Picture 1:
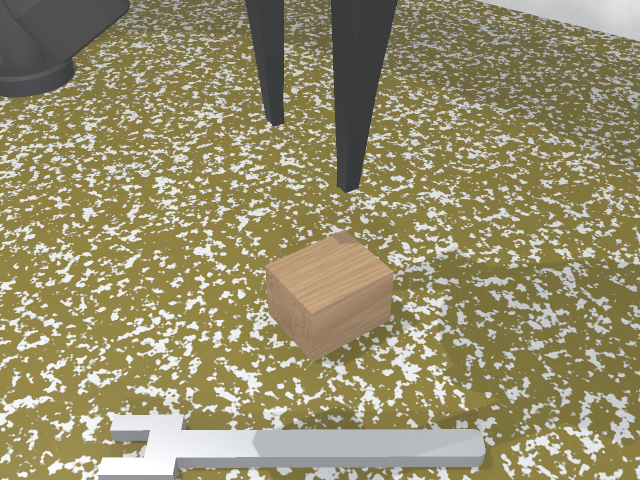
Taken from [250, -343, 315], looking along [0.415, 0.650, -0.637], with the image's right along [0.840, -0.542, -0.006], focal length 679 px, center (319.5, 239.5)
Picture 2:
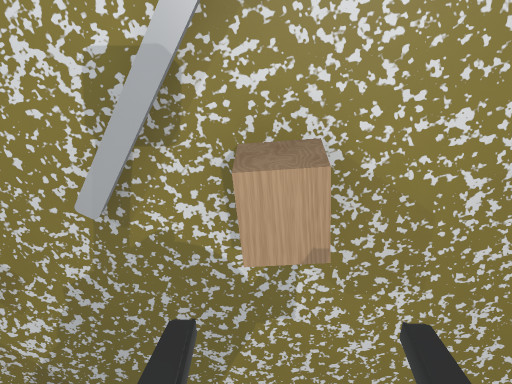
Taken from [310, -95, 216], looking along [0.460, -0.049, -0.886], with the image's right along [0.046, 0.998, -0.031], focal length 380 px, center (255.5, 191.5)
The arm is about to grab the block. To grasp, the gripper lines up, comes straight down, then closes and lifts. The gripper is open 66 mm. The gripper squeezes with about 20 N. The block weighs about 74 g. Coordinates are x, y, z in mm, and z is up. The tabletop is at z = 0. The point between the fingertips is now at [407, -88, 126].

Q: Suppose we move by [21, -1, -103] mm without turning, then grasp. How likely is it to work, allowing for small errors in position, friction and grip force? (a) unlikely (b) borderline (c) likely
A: c

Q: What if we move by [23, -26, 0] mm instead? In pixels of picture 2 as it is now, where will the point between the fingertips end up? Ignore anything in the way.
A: [223, 375]

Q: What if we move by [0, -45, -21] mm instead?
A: [174, 285]
